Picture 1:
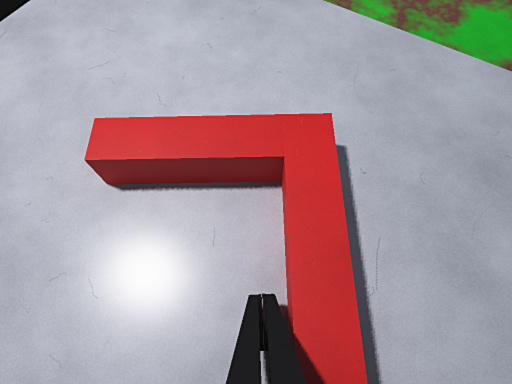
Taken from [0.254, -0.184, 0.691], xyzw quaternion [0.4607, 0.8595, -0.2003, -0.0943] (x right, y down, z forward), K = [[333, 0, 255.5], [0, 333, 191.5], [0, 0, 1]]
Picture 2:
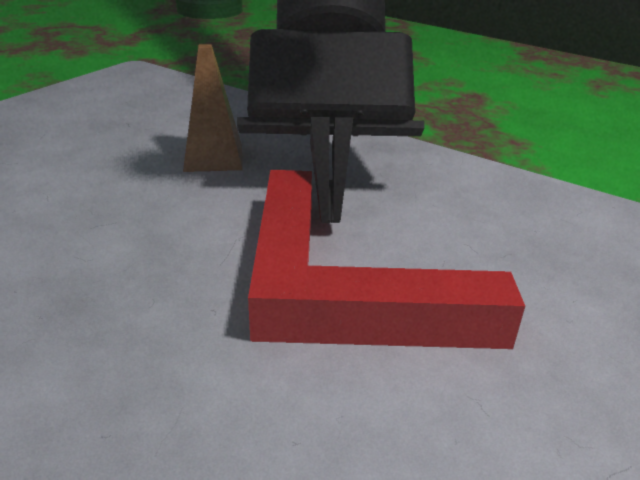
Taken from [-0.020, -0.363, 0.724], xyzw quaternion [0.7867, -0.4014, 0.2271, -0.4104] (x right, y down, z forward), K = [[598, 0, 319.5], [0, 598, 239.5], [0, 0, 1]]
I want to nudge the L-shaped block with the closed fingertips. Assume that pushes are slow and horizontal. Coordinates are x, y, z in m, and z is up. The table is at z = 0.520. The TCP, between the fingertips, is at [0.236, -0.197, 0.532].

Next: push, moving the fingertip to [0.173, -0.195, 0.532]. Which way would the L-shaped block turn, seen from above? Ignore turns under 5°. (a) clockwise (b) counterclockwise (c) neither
b

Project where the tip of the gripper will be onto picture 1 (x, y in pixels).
[332, 195]

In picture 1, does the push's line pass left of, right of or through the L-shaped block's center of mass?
Right of it

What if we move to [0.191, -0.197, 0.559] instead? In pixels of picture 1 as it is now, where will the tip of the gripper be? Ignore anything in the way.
[319, 198]

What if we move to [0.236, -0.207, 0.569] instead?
[239, 267]
